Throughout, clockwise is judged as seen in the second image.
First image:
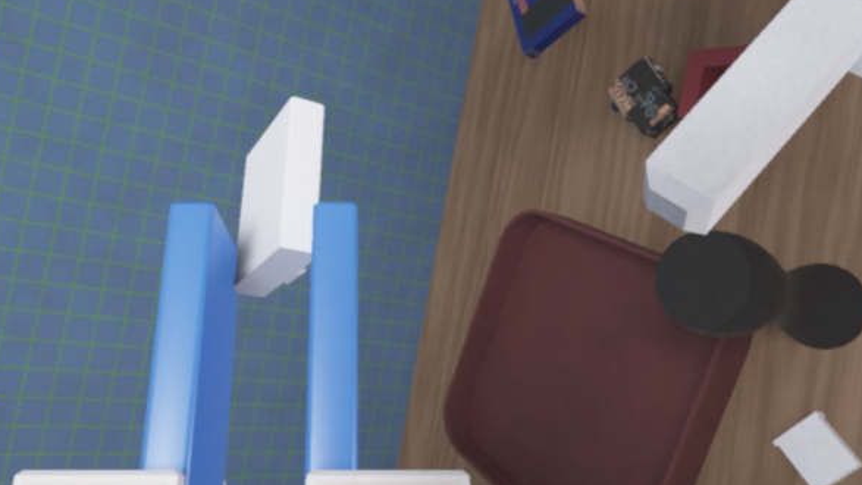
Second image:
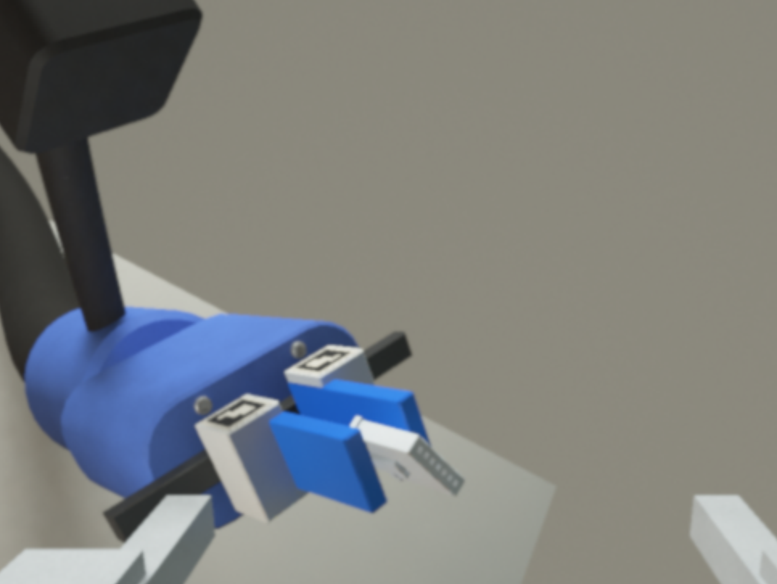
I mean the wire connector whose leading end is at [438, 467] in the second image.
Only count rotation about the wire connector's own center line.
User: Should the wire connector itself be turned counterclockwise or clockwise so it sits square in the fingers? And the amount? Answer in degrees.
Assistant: clockwise, 26°
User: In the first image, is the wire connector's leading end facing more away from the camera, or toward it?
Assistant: away
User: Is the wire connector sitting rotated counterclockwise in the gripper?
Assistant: yes
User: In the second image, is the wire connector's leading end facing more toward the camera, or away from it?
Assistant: toward
